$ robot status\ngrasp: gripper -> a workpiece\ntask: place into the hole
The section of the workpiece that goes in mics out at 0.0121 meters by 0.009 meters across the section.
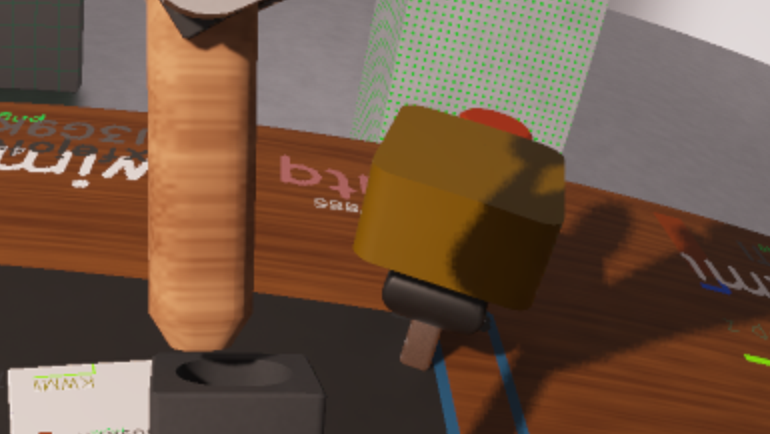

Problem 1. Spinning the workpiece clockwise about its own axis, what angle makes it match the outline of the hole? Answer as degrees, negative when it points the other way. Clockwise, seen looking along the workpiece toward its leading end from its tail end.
7.5
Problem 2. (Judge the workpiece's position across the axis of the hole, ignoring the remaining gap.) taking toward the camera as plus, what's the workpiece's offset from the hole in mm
-1.2 mm
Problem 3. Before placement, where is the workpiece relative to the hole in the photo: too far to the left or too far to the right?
It's too far to the left.
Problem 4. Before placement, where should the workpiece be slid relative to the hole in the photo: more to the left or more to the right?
It should be slid more to the right.
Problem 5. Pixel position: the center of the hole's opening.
(234, 371)
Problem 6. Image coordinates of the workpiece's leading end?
(200, 344)
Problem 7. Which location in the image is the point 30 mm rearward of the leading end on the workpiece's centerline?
(202, 85)
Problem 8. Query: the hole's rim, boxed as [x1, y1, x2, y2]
[175, 358, 292, 385]
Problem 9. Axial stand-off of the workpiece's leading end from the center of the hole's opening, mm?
2.9 mm
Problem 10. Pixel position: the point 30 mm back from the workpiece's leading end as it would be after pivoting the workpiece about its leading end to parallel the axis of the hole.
(202, 85)
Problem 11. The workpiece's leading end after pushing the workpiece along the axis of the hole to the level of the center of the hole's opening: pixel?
(200, 368)
